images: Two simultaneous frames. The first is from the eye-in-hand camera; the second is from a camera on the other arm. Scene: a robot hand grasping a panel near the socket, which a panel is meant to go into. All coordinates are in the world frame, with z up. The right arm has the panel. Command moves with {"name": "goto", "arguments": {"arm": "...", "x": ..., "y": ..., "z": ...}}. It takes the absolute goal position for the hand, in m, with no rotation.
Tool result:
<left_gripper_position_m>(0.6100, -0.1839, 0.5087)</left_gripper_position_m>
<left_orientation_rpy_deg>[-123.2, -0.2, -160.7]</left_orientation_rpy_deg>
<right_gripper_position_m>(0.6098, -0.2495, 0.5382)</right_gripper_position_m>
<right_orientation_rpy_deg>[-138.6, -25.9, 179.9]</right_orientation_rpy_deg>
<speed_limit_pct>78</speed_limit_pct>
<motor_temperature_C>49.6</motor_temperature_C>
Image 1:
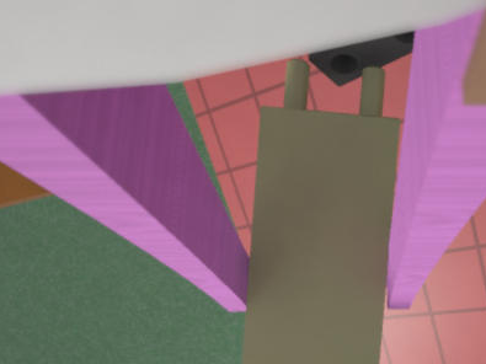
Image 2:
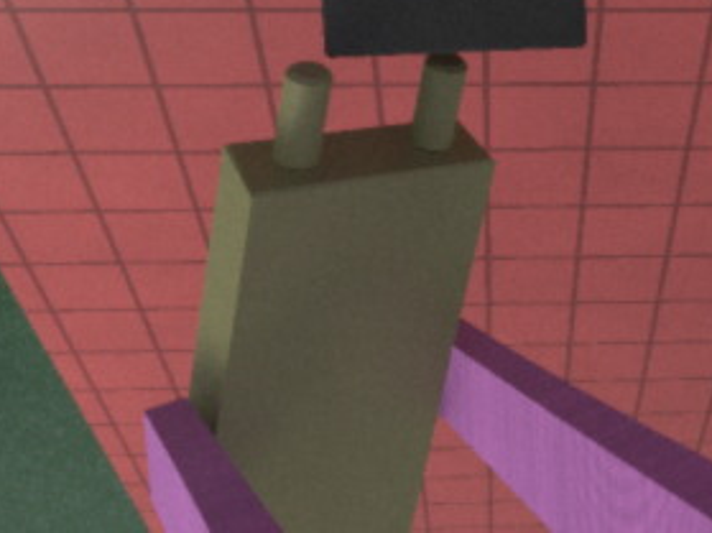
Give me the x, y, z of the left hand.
(0.6100, -0.1839, 0.5087)
